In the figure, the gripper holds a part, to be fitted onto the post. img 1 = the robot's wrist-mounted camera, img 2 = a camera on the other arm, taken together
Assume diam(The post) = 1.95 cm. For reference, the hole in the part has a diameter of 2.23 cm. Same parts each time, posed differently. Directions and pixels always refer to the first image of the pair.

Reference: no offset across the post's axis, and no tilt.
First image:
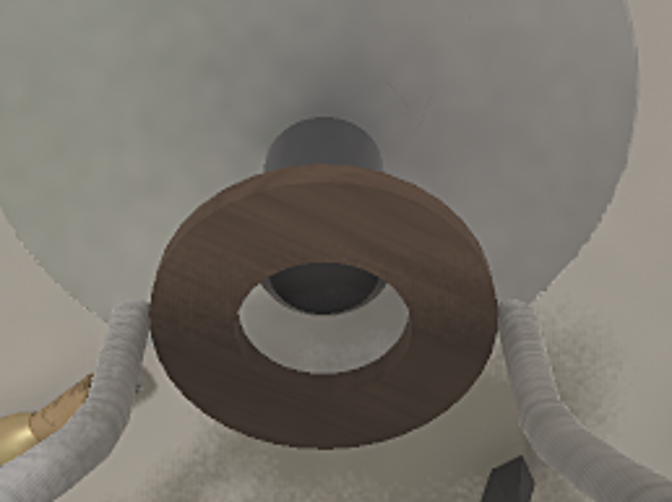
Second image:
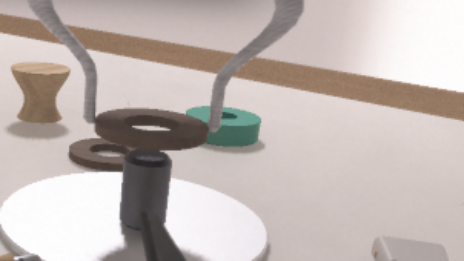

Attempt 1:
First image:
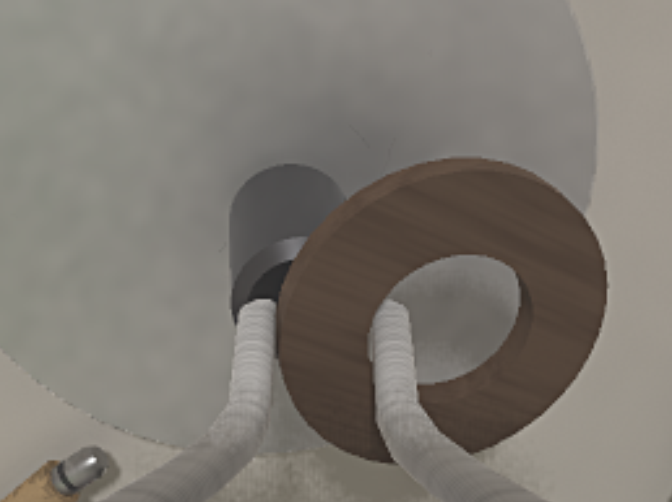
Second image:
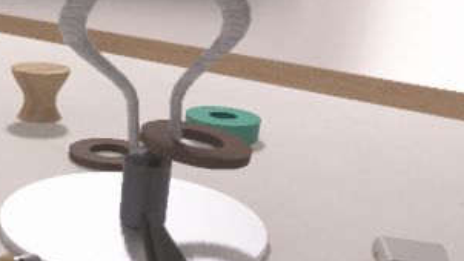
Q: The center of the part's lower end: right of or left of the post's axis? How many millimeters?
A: Right, 17.2 mm

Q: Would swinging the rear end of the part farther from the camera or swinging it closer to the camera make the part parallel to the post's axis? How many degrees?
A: Closer, 3°

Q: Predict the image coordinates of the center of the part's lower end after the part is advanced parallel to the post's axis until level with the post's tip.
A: (435, 300)

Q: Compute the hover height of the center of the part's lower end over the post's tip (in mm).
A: 3.7 mm

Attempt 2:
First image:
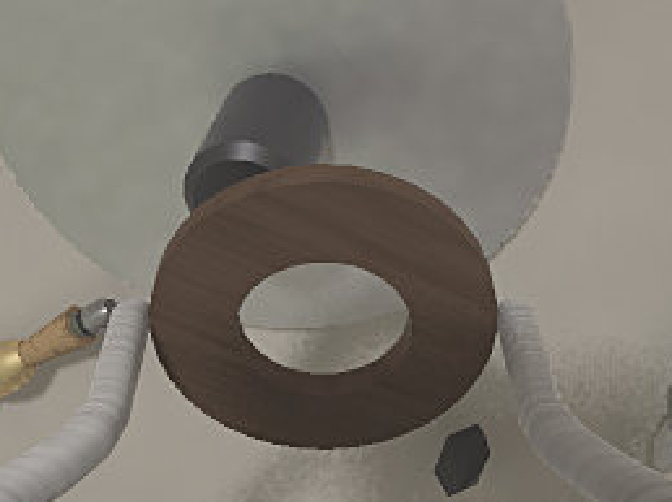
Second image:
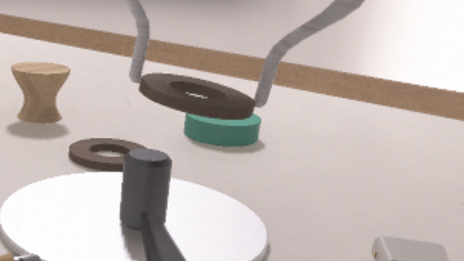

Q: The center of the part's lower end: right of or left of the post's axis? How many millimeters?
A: Right, 15.5 mm

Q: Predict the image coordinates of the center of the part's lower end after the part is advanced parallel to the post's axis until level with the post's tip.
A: (343, 216)

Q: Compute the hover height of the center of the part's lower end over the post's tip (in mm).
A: 23.1 mm

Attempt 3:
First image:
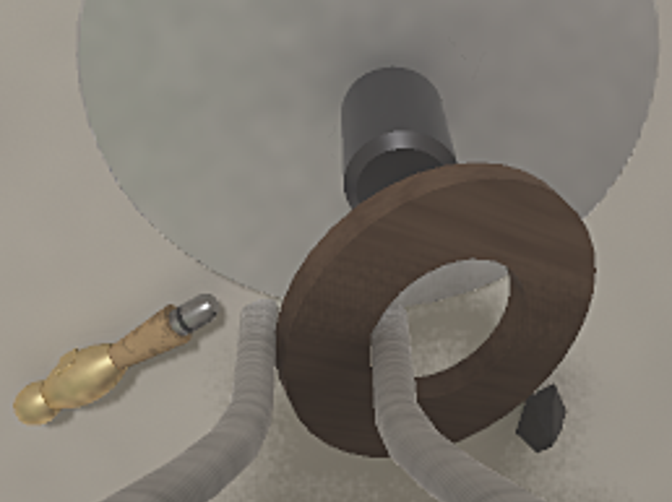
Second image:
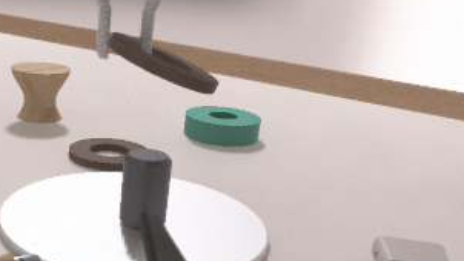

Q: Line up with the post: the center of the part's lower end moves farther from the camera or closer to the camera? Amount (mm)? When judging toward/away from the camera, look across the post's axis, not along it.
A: Farther, 1.6 mm

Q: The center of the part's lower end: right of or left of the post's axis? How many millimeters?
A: Right, 2.0 mm

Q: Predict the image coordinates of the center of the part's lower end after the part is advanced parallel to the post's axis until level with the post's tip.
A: (414, 179)

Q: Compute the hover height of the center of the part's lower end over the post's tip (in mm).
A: 34.0 mm
